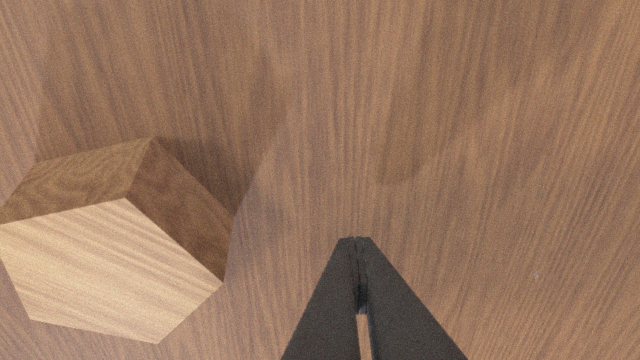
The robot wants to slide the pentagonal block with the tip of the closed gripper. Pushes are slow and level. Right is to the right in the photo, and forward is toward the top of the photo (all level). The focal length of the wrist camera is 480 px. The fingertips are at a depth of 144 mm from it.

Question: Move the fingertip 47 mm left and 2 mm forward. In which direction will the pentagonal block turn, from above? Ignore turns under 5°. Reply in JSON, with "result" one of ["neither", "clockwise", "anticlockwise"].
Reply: {"result": "neither"}
